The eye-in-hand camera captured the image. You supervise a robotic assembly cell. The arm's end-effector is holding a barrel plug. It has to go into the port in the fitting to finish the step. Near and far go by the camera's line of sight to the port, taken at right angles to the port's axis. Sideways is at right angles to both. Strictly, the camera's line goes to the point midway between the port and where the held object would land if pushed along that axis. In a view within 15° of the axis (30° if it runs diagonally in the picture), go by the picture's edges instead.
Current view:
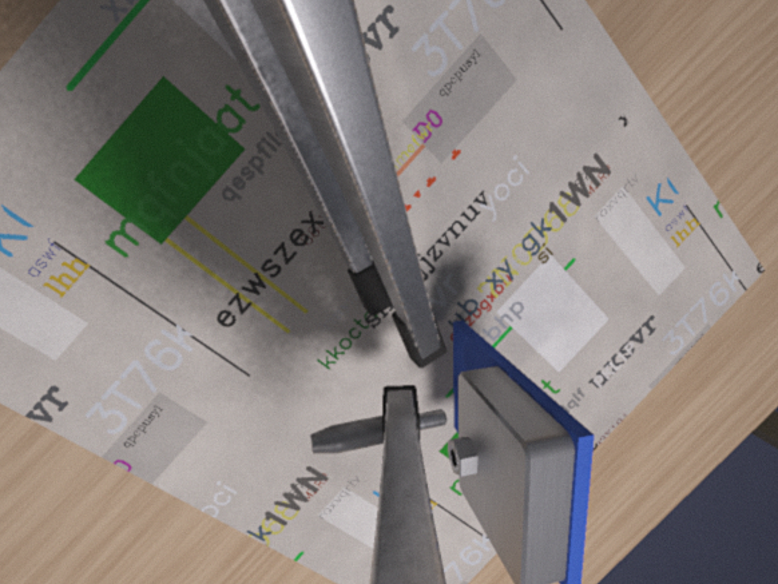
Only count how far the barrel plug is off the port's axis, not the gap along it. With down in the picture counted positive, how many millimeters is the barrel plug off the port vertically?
-13.6 mm
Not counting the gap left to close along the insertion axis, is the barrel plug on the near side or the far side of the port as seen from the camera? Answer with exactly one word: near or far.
near
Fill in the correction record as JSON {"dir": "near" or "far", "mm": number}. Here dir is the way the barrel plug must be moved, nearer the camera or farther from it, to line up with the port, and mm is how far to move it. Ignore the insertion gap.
{"dir": "far", "mm": 7.7}
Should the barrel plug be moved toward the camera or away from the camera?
away from the camera
